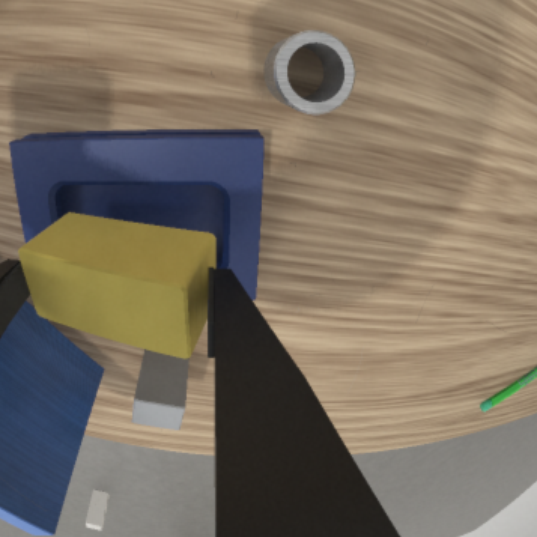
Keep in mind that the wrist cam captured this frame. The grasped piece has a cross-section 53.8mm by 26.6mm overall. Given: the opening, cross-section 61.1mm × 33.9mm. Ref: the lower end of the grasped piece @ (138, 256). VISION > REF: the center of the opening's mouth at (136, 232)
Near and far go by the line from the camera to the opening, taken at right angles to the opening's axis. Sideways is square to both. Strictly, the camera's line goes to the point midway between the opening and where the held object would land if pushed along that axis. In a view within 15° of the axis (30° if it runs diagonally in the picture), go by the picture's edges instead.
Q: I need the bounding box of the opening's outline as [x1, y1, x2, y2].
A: [50, 186, 224, 274]
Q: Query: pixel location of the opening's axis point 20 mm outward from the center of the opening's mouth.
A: (124, 260)
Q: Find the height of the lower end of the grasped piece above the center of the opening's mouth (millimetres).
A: 9.2
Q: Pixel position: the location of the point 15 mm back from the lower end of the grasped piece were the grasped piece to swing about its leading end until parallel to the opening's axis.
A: (129, 280)
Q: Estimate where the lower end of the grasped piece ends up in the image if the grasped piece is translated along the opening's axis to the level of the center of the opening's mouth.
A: (143, 244)
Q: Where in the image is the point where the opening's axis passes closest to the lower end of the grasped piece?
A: (131, 244)
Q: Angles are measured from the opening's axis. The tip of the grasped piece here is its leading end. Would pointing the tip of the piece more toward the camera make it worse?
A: Yes
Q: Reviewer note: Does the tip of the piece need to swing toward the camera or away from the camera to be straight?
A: The tip needs to swing 10° away from the camera.
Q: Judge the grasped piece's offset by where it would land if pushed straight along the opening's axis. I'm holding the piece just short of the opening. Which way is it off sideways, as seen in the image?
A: Right.
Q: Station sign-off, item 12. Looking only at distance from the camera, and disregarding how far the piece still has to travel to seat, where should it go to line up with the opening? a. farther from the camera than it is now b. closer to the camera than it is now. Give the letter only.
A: b
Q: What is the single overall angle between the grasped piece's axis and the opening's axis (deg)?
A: 16
